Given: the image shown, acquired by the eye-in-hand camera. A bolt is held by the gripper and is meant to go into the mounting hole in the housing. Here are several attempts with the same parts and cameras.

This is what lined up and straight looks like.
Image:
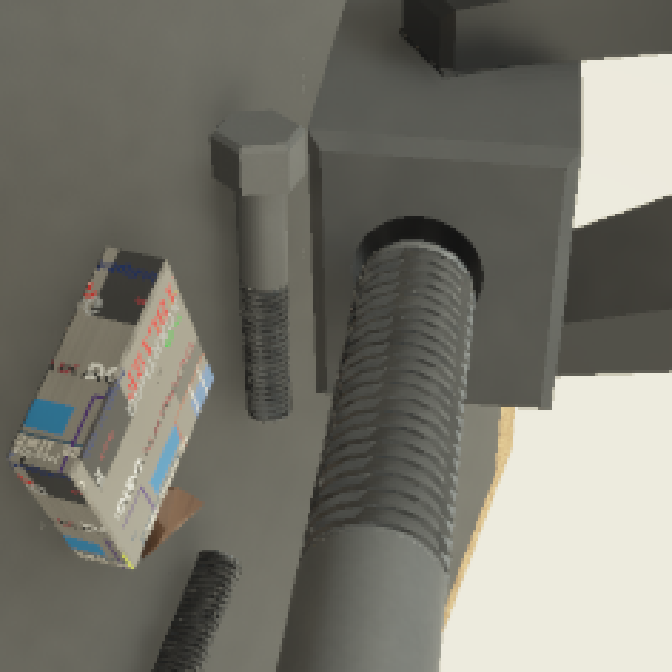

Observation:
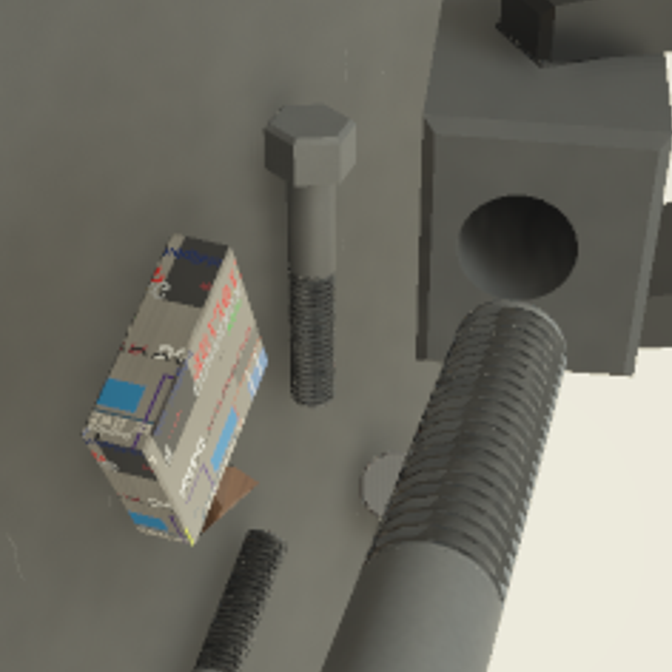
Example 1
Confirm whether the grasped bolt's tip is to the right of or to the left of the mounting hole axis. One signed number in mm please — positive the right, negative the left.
-0.1

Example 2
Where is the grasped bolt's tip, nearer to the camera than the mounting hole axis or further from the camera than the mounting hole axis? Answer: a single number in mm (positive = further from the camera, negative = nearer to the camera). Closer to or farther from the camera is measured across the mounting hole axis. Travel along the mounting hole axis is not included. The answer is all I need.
1.9
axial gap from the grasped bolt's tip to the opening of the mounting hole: 15.9 mm

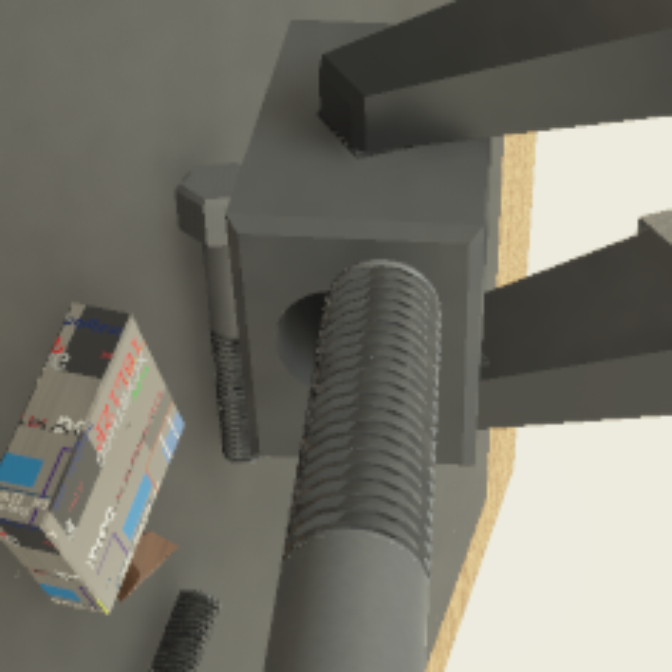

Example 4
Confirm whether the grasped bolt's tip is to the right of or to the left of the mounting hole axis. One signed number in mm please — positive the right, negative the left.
3.9

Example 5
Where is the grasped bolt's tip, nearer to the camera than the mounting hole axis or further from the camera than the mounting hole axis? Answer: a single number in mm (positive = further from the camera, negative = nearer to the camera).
-8.2
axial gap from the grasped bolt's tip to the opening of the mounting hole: 4.1 mm

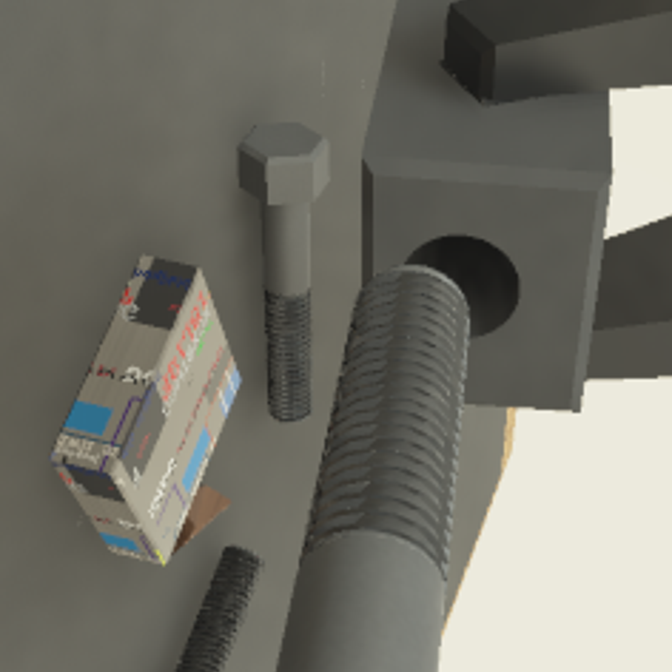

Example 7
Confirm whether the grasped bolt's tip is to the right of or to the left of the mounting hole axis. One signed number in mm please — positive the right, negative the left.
-4.6

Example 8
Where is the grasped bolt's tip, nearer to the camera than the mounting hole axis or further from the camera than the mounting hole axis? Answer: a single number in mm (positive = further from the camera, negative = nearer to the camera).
-4.0
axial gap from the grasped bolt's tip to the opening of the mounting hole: 11.8 mm
